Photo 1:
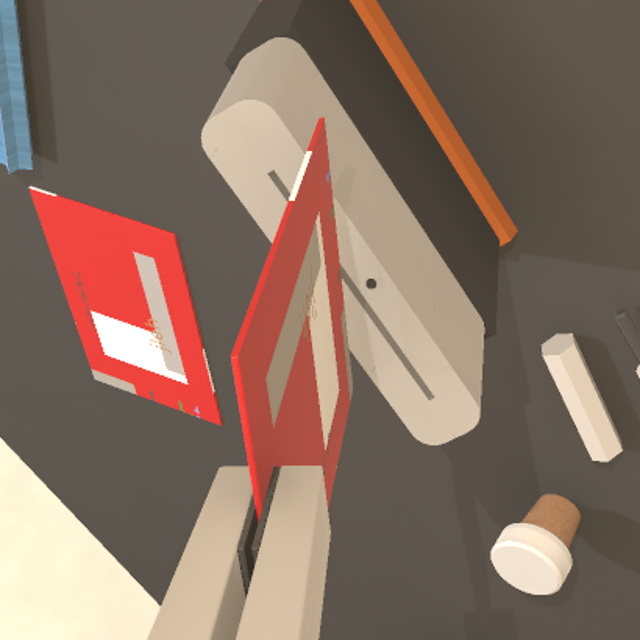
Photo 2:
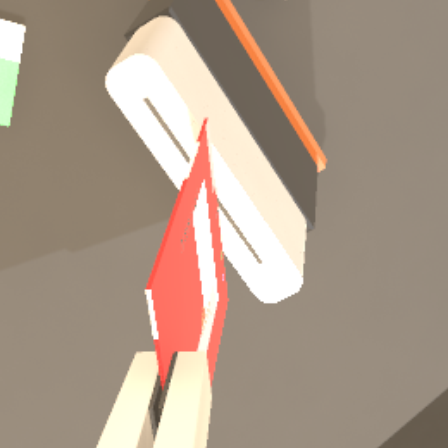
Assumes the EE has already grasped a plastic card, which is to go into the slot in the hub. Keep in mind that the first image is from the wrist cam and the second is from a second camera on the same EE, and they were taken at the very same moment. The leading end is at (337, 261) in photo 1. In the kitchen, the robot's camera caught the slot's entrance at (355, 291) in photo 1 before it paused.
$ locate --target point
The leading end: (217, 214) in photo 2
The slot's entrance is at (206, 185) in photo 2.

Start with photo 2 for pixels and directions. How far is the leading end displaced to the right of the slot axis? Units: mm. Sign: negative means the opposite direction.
4.8
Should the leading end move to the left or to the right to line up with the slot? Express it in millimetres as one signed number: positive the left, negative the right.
4.8
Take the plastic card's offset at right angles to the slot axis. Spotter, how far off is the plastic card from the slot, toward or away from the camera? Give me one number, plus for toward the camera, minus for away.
-6.2 mm
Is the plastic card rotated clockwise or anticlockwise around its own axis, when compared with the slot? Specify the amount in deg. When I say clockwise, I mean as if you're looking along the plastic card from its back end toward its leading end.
Clockwise, 29°
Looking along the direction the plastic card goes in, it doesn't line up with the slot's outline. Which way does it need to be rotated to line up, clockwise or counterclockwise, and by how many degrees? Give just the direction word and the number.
counterclockwise 29
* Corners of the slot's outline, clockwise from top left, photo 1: (270, 177), (276, 174), (432, 394), (426, 397)
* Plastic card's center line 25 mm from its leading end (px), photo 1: (320, 323)
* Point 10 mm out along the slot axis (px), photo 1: (350, 316)
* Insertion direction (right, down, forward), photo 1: [-0.01, -0.58, 0.81]
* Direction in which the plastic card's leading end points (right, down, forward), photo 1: [-0.01, -0.57, 0.82]
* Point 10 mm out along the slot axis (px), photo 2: (201, 201)
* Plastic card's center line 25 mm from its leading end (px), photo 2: (206, 258)
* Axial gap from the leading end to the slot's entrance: 2.3 mm
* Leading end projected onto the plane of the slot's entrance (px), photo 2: (218, 210)
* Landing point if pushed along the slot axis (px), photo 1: (338, 255)
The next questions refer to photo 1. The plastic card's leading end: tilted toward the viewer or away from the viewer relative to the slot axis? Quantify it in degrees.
Away, 1°
